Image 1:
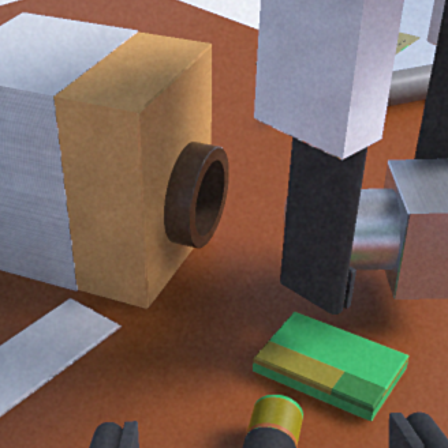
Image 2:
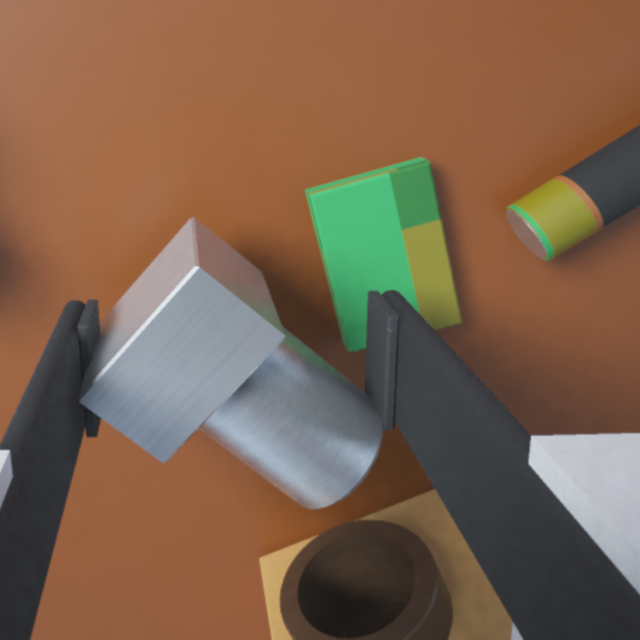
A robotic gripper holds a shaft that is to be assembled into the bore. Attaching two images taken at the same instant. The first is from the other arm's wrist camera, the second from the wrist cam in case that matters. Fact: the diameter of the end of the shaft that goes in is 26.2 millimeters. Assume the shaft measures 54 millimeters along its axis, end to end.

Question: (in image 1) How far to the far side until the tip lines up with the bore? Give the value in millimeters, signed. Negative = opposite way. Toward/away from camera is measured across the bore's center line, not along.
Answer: 8

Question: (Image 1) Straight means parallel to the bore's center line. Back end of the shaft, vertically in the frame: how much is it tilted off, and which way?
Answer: 14°, up

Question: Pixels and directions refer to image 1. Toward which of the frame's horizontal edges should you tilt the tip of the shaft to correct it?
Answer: Toward the top edge

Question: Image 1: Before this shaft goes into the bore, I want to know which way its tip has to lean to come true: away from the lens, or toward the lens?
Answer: Away from the lens

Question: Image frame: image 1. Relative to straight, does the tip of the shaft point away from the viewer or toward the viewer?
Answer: toward
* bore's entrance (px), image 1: (210, 198)
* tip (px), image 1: (287, 231)
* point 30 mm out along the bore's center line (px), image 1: (293, 216)
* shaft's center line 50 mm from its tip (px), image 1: (441, 228)
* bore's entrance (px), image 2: (354, 581)
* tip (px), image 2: (341, 454)
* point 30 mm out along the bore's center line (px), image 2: (300, 474)
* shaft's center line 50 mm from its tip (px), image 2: (154, 310)
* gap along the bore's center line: 31 mm
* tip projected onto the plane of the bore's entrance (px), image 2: (395, 567)
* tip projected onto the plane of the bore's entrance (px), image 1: (199, 211)
